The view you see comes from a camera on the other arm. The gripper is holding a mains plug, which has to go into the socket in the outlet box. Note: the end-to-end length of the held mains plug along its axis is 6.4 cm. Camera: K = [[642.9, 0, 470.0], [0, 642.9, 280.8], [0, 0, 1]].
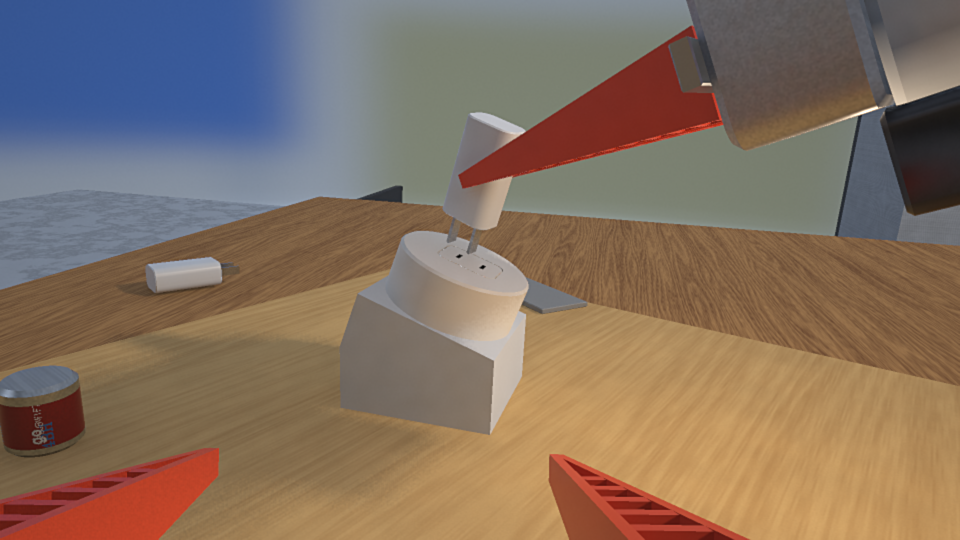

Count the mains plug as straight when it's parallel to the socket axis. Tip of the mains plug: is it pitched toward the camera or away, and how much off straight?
Away, 6°

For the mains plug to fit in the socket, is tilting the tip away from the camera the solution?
No

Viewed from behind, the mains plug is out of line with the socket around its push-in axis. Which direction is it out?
Clockwise

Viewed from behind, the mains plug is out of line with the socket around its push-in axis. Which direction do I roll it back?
Counterclockwise

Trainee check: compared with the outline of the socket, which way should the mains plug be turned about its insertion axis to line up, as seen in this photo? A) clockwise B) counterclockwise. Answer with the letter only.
B

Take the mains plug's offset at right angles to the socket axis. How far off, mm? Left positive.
7 mm

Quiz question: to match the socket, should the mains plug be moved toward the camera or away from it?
Toward it

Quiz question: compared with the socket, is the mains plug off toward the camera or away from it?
Away from it

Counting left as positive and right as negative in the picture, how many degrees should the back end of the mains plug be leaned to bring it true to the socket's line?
-4°
